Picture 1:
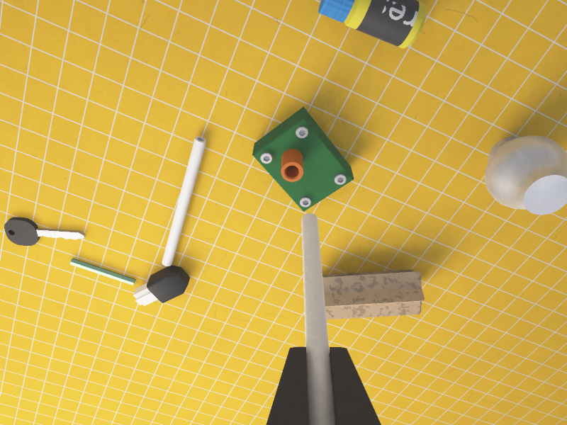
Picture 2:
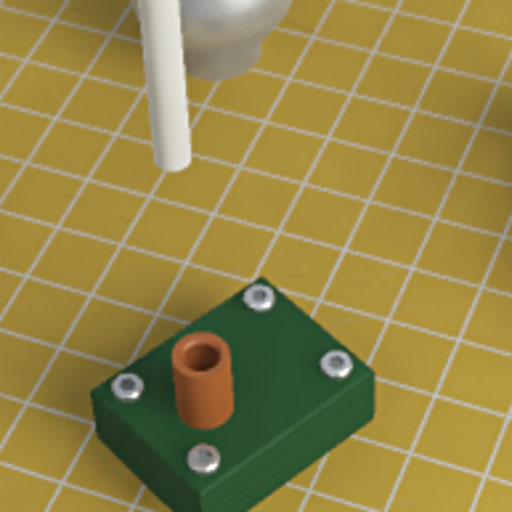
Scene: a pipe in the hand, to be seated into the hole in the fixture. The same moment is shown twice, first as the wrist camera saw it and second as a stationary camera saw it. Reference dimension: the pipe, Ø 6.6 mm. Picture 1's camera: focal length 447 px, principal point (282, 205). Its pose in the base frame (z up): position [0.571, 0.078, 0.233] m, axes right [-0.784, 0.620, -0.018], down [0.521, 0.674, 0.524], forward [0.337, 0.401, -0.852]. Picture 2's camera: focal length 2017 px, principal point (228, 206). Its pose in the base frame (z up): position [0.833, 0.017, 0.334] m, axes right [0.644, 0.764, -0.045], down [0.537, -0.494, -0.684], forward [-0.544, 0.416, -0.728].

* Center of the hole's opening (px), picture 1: (292, 172)
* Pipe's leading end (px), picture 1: (309, 219)
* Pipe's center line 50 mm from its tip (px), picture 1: (314, 307)
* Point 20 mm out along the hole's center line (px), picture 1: (292, 192)
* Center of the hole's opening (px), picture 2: (200, 355)
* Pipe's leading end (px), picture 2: (172, 158)
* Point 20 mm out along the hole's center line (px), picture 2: (194, 286)
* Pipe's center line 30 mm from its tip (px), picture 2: (161, 31)
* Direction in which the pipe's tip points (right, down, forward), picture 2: [0.05, 0.68, 0.73]
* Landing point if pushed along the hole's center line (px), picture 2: (188, 327)
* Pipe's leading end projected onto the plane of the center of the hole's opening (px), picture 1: (306, 168)

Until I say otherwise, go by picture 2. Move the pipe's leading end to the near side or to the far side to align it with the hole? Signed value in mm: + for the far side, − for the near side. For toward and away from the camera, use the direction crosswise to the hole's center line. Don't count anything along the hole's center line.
-7.2

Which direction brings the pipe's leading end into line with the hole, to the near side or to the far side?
Near side

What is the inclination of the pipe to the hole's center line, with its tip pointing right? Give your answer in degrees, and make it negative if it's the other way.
0

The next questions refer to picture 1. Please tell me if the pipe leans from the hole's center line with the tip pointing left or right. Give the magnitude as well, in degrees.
0 degrees

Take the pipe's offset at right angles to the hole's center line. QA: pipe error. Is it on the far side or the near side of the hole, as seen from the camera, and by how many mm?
Near side, 1.9 mm
